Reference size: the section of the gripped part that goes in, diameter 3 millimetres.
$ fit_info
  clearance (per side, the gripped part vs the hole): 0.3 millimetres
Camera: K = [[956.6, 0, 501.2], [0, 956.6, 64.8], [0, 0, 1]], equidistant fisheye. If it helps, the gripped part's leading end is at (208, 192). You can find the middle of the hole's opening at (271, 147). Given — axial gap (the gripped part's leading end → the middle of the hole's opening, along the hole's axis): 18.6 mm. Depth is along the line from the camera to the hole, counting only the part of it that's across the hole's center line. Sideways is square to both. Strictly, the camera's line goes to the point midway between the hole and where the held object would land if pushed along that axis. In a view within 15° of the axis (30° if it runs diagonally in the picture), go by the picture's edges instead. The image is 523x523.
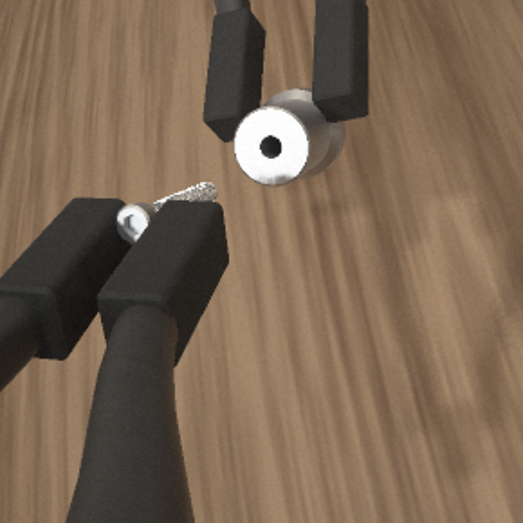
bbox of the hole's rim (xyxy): [259, 135, 282, 158]
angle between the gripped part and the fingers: 15.2°
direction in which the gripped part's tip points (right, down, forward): [0.08, -0.04, 1.00]
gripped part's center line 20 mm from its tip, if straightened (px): (154, 220)
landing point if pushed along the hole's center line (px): (245, 172)
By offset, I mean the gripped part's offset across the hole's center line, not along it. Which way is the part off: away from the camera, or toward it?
away
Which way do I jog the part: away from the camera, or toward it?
toward
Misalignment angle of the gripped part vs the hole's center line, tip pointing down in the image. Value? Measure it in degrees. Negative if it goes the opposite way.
1.8
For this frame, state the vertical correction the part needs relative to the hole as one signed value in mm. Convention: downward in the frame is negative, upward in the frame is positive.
+1.6 mm
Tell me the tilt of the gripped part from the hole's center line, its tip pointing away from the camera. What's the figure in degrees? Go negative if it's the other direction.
-3.0
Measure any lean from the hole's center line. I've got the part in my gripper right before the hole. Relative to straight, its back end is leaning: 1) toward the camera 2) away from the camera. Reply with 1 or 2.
2
